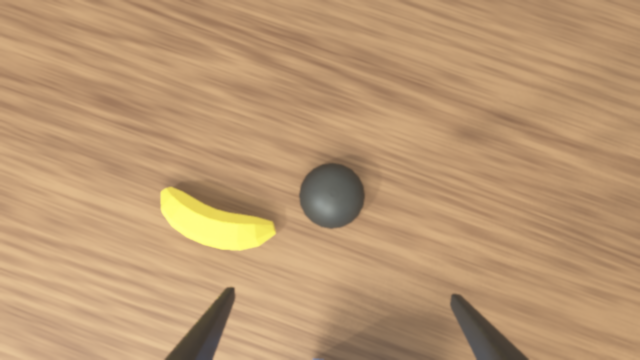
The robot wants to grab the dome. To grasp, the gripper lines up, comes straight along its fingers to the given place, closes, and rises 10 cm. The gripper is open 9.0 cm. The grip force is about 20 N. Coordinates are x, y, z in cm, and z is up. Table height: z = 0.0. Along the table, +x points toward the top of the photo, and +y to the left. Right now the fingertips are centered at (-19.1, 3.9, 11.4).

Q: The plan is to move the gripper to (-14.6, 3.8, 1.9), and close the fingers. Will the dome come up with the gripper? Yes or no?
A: No

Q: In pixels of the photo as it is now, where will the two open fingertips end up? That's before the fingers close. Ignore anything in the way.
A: (271, 197) and (397, 200)

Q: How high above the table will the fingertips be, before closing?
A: 1.9 cm

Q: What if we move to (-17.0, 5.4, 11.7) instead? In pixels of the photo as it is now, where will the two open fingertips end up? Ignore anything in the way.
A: (197, 244) and (414, 250)

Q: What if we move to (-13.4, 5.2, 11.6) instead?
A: (207, 157) and (417, 163)

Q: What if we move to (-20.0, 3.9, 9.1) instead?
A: (246, 301) and (433, 307)

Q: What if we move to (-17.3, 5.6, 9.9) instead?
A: (208, 247) and (401, 252)

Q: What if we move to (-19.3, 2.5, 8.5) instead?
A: (277, 285) and (456, 290)

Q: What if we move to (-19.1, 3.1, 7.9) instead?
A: (267, 277) and (439, 282)

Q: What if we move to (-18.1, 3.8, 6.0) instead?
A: (260, 254) and (415, 258)

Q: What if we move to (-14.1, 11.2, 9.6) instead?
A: (96, 179) and (280, 185)
